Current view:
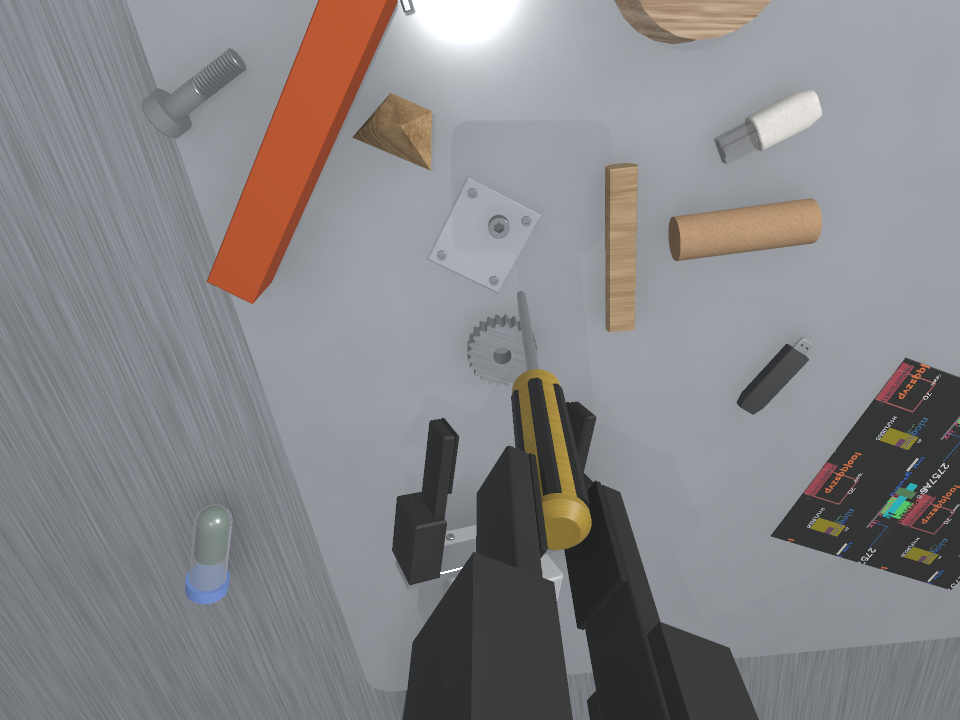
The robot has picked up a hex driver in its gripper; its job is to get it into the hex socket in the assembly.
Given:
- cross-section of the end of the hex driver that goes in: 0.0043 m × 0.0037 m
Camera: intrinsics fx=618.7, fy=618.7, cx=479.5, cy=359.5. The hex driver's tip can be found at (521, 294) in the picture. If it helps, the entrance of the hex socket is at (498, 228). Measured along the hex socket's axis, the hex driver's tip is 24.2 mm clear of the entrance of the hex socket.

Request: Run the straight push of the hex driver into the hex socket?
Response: No. Shift the hex driver 0.58 cm left and 2.48 cm towards the camera. Then guide it straight in.
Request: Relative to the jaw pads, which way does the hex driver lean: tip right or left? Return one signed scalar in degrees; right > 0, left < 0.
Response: 0
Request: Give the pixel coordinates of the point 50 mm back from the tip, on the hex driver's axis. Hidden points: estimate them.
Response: (528, 343)
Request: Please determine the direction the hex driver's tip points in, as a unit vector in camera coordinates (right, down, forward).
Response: [0.00, -0.46, 0.89]
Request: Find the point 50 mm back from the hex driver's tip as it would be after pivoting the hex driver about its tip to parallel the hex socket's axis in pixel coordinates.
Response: (528, 342)
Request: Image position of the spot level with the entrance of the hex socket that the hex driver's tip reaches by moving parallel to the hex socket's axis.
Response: (518, 276)
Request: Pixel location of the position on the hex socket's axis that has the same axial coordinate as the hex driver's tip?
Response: (500, 243)
